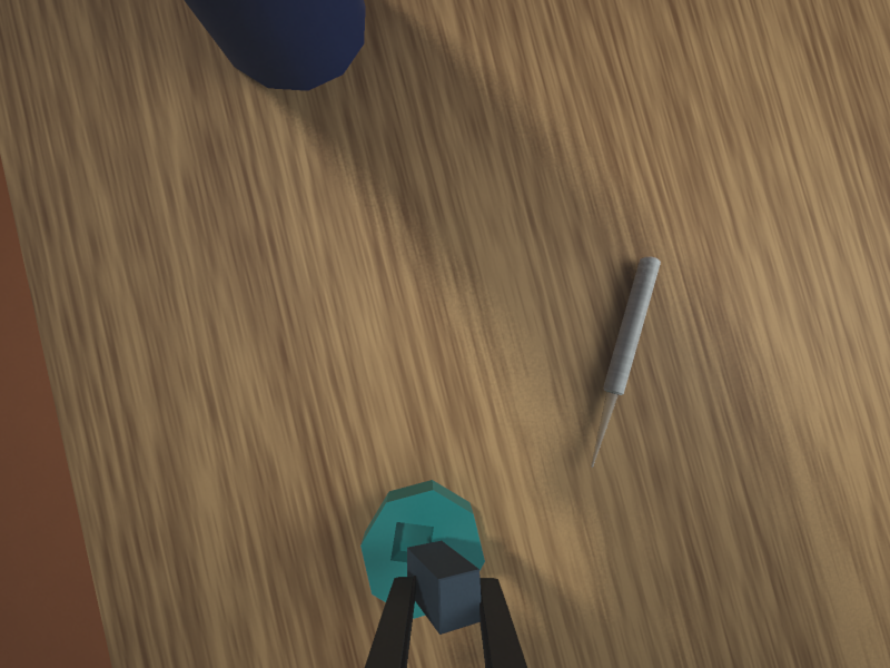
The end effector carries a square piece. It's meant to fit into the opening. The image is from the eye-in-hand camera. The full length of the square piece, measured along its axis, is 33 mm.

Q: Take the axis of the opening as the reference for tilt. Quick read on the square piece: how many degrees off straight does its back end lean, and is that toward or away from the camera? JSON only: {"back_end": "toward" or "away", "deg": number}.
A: {"back_end": "toward", "deg": 11}

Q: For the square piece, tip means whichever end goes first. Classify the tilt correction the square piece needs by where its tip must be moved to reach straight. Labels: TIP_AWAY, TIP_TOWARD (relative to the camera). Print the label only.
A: TIP_TOWARD

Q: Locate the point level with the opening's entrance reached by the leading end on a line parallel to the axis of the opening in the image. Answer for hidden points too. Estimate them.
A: (424, 547)

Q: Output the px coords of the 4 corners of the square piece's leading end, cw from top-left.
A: (407, 548), (440, 541), (441, 580), (408, 588)

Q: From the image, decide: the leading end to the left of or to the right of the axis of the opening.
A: Right

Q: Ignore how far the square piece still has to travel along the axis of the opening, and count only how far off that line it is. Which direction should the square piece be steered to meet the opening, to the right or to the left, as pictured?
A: It should be steered to the left.

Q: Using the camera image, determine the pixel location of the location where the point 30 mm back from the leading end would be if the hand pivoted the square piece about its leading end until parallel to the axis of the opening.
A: (425, 619)

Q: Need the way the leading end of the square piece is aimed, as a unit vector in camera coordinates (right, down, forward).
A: [-0.41, 0.22, 0.89]

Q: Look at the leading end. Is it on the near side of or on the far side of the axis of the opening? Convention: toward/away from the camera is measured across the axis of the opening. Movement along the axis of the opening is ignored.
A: Far side

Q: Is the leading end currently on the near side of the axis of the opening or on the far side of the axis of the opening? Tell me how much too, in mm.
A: Far side, 2.0 mm

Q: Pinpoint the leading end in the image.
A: (424, 564)

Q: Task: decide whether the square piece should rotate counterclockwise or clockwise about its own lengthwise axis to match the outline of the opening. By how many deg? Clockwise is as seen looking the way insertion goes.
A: Clockwise, 8°

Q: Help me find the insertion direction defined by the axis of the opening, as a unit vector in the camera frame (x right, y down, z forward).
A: [-0.05, 0.05, 1.00]

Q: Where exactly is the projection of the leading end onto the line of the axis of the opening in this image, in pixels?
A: (411, 559)

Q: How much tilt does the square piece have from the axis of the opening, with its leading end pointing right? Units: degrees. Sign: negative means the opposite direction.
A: -21

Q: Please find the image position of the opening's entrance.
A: (412, 543)
